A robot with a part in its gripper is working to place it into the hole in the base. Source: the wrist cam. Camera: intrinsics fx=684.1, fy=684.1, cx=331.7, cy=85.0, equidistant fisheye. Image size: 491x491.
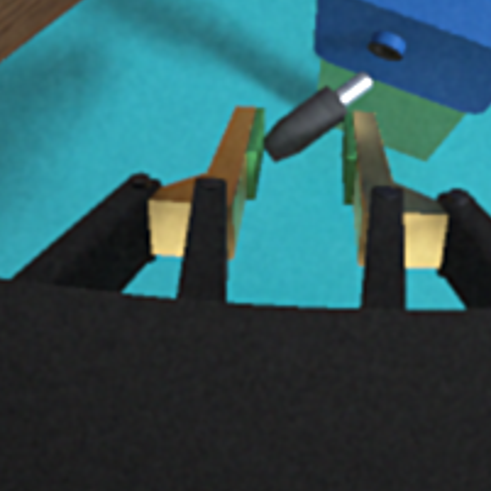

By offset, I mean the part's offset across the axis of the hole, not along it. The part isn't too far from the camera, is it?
Yes, it is.

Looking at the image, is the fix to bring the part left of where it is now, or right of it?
The fix is to bring it right.

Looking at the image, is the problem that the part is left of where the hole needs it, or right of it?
It's left of it.

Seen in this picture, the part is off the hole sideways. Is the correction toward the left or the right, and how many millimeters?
Toward the right, 1.7 mm

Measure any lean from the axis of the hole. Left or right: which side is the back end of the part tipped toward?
Left

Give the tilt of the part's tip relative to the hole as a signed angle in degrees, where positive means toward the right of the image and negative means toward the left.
+32°
